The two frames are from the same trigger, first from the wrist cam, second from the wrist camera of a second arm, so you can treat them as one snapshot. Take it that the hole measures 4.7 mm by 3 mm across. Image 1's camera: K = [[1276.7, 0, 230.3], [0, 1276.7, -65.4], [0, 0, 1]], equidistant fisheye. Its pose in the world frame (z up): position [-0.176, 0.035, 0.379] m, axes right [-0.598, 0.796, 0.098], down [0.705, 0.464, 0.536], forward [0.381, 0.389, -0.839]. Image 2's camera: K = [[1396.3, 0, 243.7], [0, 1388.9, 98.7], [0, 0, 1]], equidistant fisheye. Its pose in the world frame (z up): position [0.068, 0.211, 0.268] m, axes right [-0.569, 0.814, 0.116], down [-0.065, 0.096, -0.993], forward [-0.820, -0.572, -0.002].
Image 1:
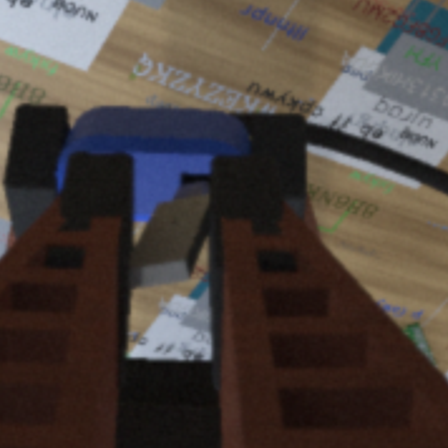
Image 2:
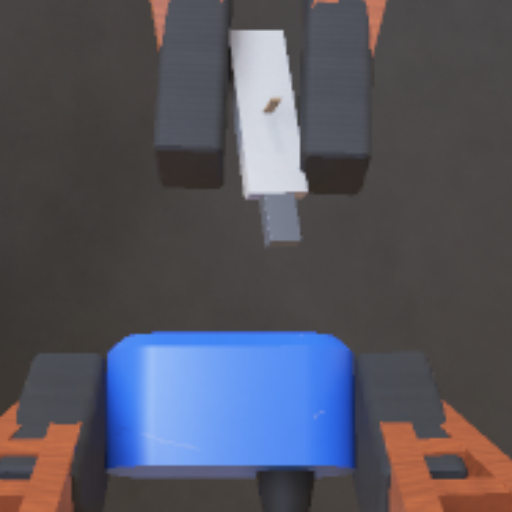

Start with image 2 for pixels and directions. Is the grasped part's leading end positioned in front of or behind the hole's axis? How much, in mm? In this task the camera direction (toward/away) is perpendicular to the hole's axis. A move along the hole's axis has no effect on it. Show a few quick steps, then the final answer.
Image 2: tip at (283, 244), hole at (283, 342)
Image 1: tip at (194, 191), hole at (195, 182)
Let g be the gap along the axis, d the offset away from image 2's camera, and s the offset to the right in image 2
s ≈ 0.1 mm
In image 2 it looks 12.6 mm out along the axis: 0.98 g - 0.2 d = 12.6
In image 1 it looks 1.2 mm out along the axis: 0.37 g - 0.93 d - 0.03 s = 1.2
Solving: g = 13.7 mm, d = 4.2 mm
=> behind, 4.2 mm
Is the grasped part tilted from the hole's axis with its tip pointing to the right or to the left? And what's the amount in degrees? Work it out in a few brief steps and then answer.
Tip at (283, 244)
30 mm back along its center line: (253, 34)
If it were straight, that would be at (280, 29)
The difference has a component of 26.9 px to the left
At about 7.42 px/mm, that's 26.9 / 7.42 = 3.6 mm
Its back end leans asin(3.6 / 30) = 7° that way, so its tip points to the right
=> right, 7 degrees
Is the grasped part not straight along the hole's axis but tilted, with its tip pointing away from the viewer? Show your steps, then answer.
Tip at (283, 244)
30 mm back along its center line: (253, 34)
If it were straight, that would be at (280, 29)
The difference has a component of 3.2 px away from the viewer
At about 3.03 px/mm, that's 3.2 / 3.03 = 1.1 mm
Its back end leans asin(1.1 / 30) = 2° that way, so its tip points toward the viewer
=> no
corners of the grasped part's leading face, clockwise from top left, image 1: (178, 185), (207, 180), (211, 196), (182, 201)
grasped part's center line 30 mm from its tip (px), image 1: (155, 275)
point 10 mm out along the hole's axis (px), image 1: (193, 208)
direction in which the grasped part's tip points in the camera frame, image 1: [0.13, -0.14, 0.98]
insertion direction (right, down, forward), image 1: [0.01, -0.19, 0.98]
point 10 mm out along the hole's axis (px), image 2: (282, 263)
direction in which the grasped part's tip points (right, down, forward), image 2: [0.13, 0.91, -0.40]
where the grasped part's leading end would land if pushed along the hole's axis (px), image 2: (284, 349)
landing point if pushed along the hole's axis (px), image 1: (198, 156)
